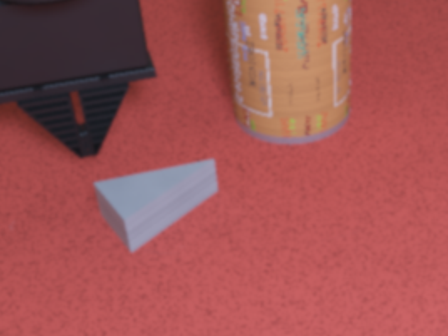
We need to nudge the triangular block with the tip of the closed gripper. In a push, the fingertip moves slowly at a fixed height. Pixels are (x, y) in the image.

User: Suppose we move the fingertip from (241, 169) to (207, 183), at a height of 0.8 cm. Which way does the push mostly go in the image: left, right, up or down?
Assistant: left

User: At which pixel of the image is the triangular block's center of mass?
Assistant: (148, 202)

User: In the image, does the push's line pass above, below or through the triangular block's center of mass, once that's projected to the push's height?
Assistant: Through it

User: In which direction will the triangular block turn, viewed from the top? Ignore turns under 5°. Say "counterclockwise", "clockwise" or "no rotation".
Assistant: no rotation
